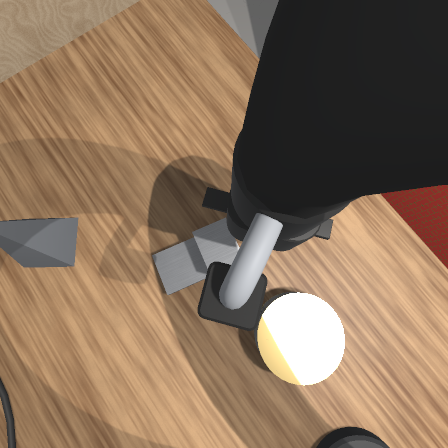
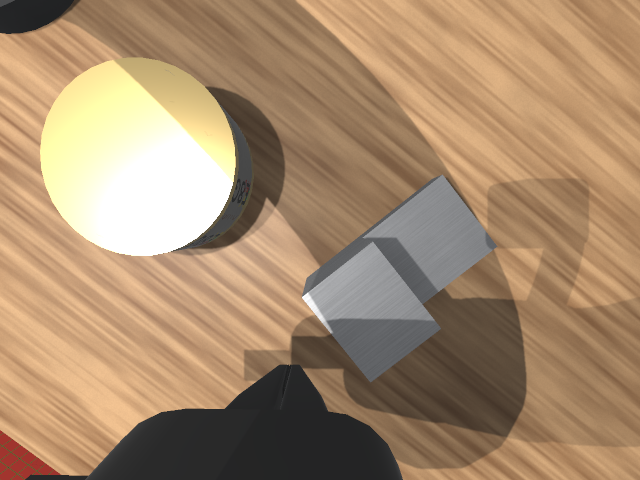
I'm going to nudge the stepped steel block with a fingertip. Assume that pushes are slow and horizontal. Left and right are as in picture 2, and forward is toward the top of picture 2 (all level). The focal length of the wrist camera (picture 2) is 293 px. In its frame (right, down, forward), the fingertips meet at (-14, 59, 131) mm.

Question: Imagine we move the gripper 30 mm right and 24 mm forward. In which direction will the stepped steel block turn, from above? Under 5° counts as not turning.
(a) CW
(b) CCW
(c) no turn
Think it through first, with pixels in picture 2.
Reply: The push goes from (289, 371) to (357, 318).
In picture 2, it goes mostly right.
The center of mass is at (383, 281). Projected to the push's height, it's at (393, 290).
The push's line passes through the center of mass.
Pushing right, through the center of mass, slides it with almost no turn.
Answer: c

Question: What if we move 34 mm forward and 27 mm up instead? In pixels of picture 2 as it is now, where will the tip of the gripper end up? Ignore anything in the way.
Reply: (280, 317)
